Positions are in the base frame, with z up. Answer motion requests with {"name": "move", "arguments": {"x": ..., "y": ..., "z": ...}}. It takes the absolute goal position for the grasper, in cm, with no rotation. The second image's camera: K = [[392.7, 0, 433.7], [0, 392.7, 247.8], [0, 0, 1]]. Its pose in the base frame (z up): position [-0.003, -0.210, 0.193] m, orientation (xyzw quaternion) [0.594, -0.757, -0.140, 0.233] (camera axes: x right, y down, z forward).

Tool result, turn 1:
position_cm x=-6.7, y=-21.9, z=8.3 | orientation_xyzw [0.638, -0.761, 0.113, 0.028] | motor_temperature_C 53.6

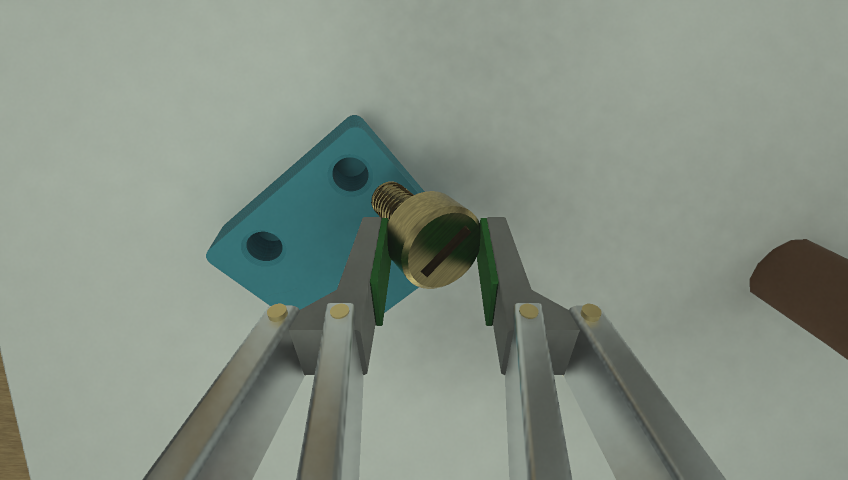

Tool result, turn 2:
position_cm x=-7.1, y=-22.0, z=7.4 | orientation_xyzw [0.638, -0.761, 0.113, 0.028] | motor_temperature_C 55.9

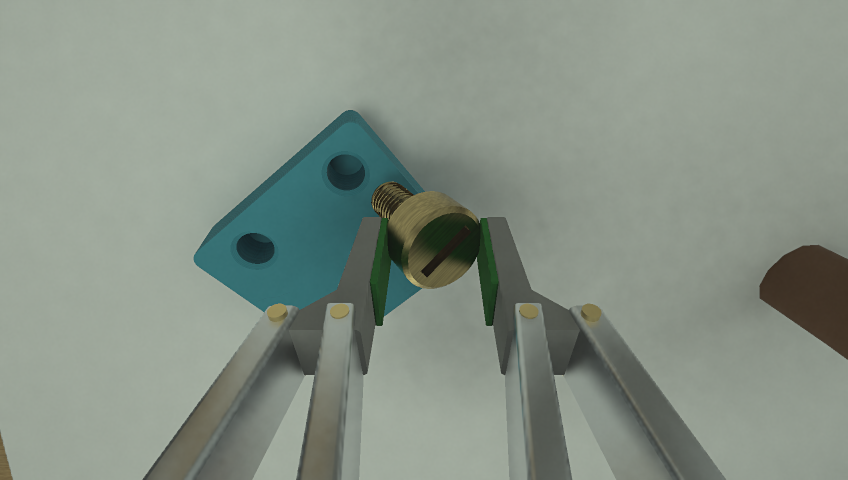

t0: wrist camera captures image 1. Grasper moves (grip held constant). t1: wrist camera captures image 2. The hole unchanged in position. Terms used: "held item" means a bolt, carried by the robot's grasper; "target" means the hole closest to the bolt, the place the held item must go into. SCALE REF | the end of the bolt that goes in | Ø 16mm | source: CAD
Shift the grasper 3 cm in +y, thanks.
{"name": "move", "arguments": {"x": -7.1, "y": -19.0, "z": 7.4}}
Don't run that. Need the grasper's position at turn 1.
x=-6.7, y=-21.9, z=8.3
